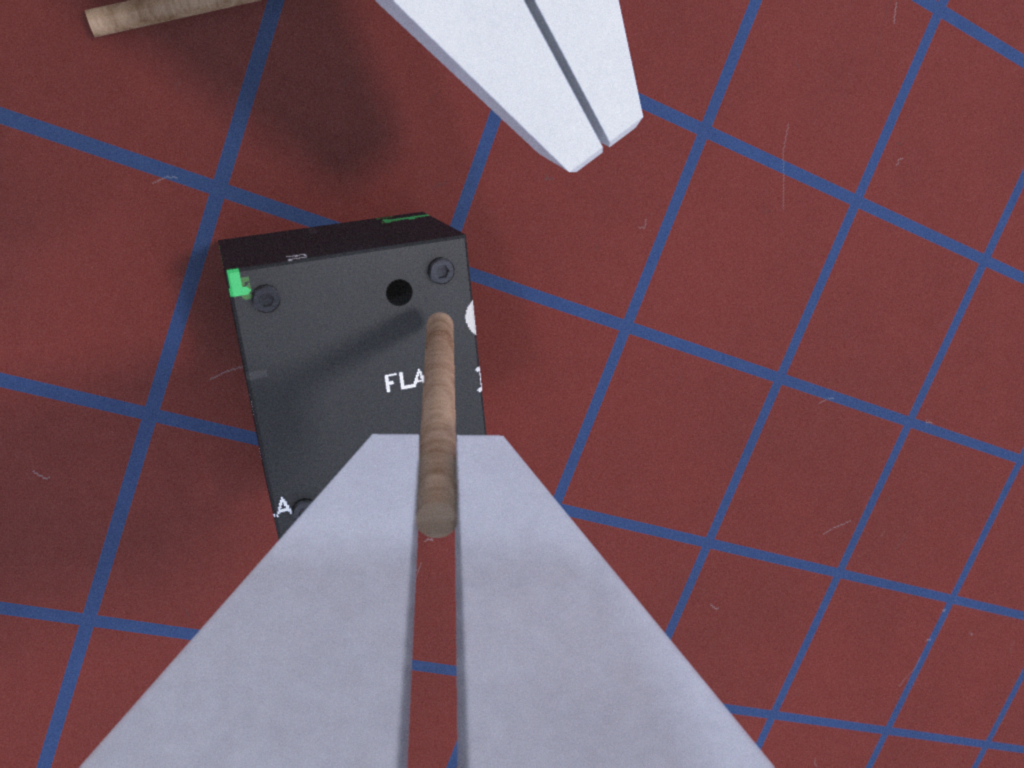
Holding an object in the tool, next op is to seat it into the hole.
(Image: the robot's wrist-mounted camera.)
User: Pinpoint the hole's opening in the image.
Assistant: (399, 292)
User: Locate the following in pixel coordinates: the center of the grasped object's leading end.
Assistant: (440, 325)
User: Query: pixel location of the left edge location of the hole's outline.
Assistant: (385, 293)
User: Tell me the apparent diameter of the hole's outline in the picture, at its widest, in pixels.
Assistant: 27
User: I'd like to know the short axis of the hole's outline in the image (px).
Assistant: 26
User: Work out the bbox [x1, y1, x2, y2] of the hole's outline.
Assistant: [385, 279, 412, 306]
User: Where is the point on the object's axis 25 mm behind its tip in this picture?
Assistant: (439, 384)
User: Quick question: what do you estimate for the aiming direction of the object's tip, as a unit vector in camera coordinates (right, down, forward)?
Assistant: [-0.07, -0.40, 0.91]
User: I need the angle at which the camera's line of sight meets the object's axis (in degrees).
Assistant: 20
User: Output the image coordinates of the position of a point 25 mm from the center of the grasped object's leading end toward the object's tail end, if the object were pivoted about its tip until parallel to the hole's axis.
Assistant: (484, 366)
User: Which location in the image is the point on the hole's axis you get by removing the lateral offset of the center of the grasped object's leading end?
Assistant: (411, 304)
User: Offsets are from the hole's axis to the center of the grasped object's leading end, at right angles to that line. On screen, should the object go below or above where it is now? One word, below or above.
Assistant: above
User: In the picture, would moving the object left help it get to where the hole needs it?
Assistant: Yes
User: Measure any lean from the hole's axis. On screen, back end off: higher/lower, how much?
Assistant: Lower, 5°
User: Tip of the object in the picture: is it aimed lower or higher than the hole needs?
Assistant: higher
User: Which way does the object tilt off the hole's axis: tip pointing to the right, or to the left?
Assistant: Right
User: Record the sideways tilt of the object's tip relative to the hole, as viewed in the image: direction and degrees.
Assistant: Right, 15°
